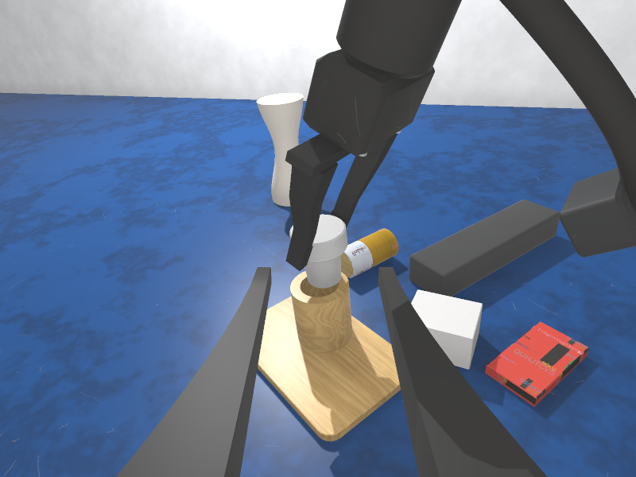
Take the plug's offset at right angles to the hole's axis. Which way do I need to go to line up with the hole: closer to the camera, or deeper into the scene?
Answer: Closer to the camera.
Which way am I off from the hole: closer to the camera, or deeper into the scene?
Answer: Deeper into the scene.
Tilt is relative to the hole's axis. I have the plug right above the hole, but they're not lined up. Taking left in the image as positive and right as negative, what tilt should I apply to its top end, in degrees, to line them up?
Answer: -2°
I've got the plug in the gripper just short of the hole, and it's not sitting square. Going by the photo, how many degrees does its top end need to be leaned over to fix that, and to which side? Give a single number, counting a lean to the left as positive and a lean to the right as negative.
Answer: -2°
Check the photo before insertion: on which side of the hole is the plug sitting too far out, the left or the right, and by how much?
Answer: The right, 3.9 mm
